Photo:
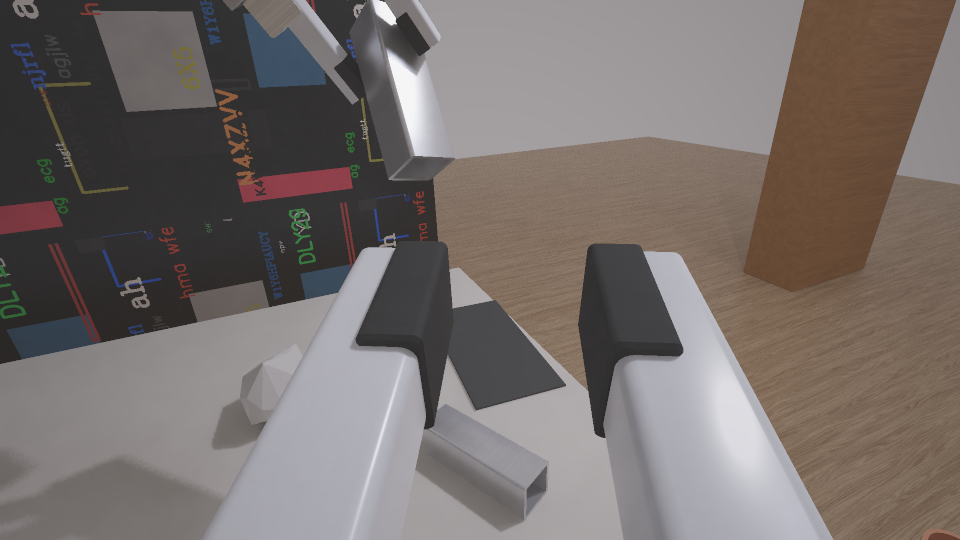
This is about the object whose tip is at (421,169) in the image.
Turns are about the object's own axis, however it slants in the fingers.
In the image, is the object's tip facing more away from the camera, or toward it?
toward
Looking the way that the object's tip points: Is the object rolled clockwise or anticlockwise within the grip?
clockwise
